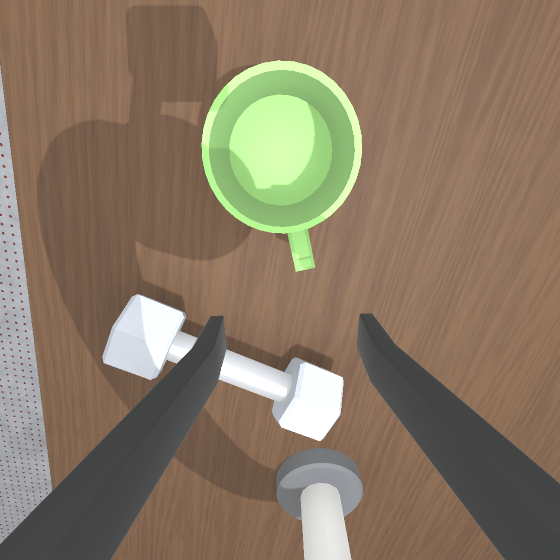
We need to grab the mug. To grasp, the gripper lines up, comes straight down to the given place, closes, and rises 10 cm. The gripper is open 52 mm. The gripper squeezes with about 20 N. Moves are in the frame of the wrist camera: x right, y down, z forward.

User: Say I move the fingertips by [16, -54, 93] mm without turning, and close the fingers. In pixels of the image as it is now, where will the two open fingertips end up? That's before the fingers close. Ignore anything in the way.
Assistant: [272, 231] and [348, 230]

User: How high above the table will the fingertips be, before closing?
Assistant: 29 mm

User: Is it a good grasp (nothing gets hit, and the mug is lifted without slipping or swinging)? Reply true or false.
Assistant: true

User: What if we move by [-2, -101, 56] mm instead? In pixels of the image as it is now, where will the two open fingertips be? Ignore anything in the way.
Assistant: [238, 137] and [330, 136]

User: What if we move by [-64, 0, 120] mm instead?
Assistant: [167, 307] and [235, 306]
